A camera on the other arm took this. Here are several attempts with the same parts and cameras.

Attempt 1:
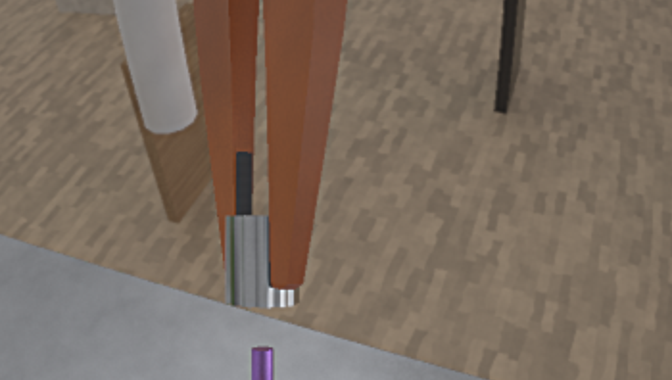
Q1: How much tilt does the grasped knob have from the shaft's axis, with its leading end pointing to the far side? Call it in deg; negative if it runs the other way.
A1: 0
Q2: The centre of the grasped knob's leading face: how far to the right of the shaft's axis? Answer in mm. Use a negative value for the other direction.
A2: 0.0
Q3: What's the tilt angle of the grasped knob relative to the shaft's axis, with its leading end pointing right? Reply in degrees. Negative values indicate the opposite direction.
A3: 0
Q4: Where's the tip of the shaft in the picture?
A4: (262, 348)
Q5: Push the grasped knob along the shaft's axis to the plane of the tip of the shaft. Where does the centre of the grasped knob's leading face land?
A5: (262, 348)
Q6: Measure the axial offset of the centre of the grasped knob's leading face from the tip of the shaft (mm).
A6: 11.5 mm

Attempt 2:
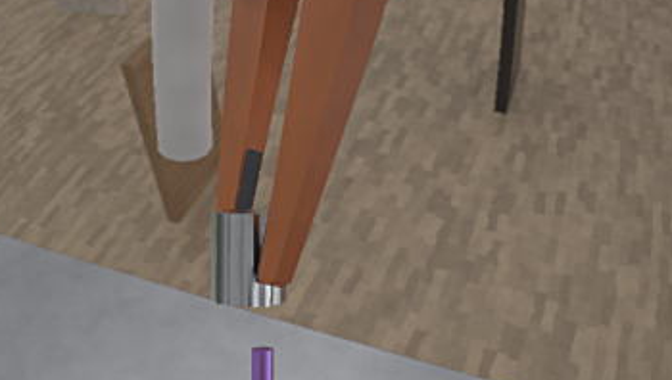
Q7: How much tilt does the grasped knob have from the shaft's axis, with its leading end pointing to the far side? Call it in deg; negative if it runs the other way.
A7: 4
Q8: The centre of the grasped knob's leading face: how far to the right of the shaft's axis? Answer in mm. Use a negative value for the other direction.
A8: -3.4
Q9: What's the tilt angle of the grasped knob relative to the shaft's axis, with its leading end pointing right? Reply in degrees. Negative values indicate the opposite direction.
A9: -1
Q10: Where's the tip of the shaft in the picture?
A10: (262, 348)
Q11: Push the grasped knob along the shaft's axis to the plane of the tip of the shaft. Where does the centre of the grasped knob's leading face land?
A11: (248, 350)
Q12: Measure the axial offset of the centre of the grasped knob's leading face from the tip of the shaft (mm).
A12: 12.6 mm

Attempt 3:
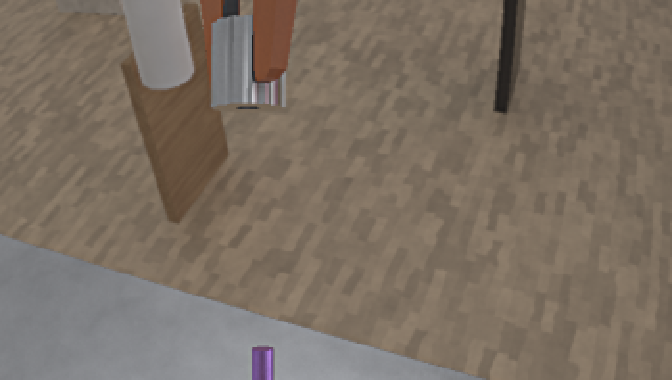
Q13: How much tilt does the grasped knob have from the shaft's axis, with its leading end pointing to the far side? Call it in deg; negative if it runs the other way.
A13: 0
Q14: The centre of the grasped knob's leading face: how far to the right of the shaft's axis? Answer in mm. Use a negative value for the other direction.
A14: -3.6
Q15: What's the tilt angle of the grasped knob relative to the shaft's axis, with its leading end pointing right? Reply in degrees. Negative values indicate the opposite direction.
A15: 0
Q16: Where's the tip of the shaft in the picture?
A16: (262, 348)
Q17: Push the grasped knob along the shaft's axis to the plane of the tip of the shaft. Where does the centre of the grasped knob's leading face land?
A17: (248, 347)
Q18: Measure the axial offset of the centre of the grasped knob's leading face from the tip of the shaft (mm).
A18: 58.9 mm

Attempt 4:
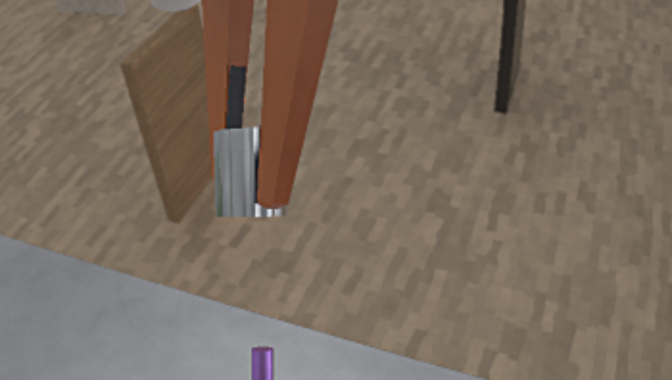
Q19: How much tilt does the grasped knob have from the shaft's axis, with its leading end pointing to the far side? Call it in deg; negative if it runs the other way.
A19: 0
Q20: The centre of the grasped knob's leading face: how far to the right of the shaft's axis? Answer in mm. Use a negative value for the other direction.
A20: -2.8
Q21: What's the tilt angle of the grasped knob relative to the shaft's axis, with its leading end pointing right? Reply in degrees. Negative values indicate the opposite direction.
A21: 1
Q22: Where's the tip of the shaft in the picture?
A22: (262, 348)
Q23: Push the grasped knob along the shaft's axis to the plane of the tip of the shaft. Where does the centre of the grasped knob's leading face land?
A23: (251, 344)
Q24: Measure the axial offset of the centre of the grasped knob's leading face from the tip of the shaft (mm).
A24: 32.4 mm
